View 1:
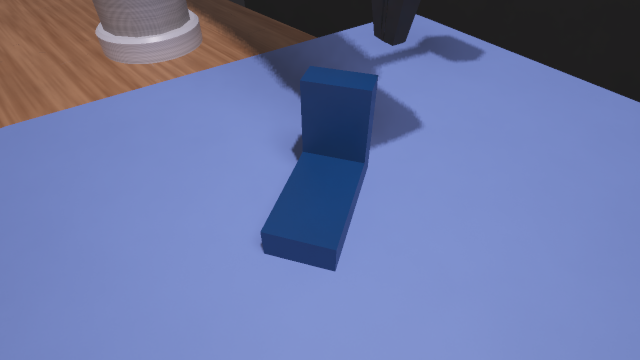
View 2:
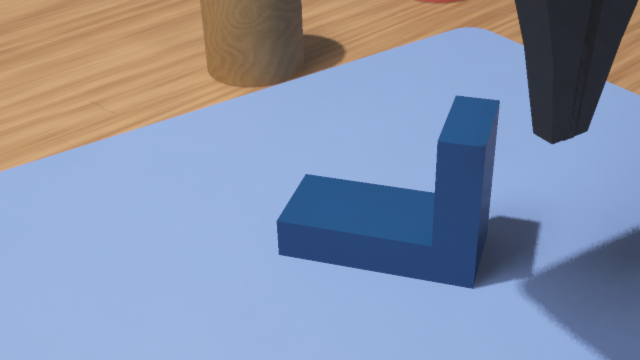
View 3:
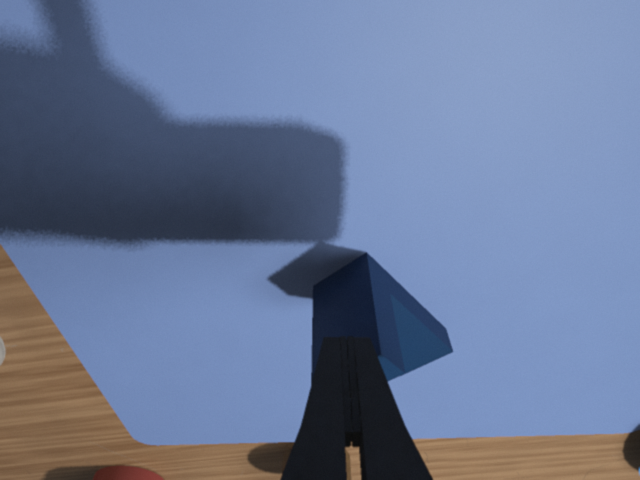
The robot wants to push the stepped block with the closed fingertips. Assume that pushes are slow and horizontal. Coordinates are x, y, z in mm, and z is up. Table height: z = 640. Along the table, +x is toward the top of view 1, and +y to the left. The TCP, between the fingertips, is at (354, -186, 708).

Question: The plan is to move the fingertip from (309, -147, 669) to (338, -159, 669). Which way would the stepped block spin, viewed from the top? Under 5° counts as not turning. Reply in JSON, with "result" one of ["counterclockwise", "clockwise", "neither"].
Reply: {"result": "clockwise"}
